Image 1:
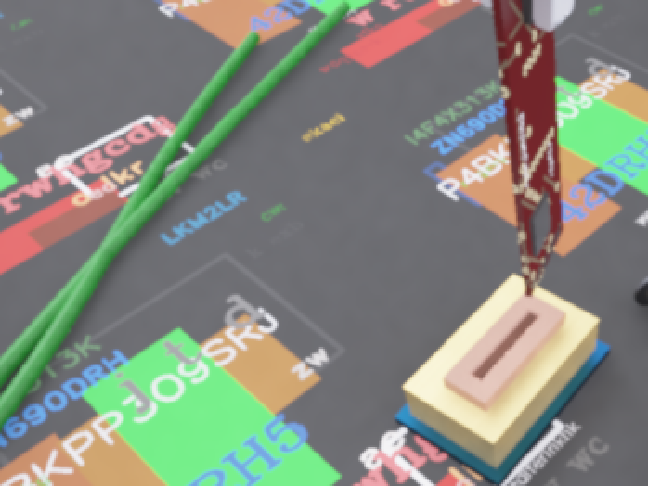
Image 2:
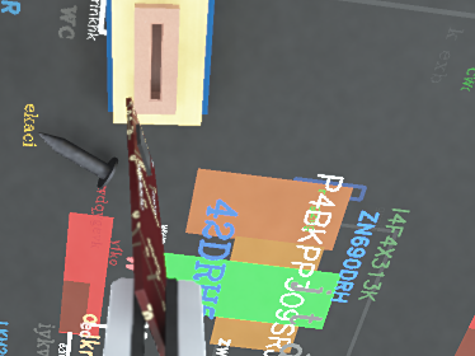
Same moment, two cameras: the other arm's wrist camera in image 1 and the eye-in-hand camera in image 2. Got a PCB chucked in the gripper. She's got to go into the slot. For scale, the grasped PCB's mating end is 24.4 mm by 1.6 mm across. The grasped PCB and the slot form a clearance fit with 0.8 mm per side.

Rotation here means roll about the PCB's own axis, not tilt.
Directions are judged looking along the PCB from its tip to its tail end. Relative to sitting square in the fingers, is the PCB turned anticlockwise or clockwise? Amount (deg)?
16.3° clockwise
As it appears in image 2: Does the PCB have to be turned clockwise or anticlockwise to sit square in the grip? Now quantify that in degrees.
16.3° clockwise
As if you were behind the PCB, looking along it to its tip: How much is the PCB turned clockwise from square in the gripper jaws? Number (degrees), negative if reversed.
-16.3
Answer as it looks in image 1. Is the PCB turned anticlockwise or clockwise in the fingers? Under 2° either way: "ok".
Anticlockwise
